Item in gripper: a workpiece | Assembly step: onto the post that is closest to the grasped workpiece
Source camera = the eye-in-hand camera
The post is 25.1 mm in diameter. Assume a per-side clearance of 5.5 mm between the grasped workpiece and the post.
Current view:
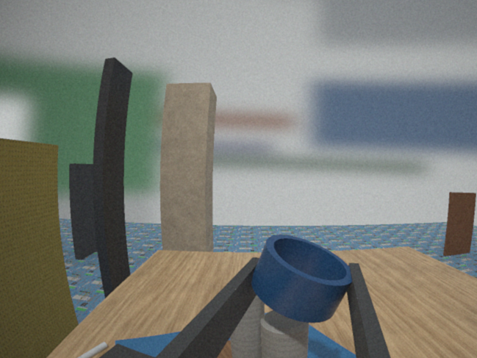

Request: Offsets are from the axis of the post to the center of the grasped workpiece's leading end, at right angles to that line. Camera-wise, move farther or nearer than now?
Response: Farther

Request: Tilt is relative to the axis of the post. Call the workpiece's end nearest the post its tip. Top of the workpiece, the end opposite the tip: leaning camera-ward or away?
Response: Camera-ward

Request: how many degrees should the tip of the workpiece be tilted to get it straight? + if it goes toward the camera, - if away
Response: +7.1°

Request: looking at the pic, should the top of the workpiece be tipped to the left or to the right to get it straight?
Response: left

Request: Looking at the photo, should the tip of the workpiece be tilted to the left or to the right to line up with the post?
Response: To the right.

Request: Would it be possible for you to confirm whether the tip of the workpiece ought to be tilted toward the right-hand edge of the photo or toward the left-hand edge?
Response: It ought to be tilted toward the right-hand edge.

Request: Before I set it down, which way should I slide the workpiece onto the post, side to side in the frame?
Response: Left

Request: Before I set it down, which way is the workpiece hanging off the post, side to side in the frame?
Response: Right

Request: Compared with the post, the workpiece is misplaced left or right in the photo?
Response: Right
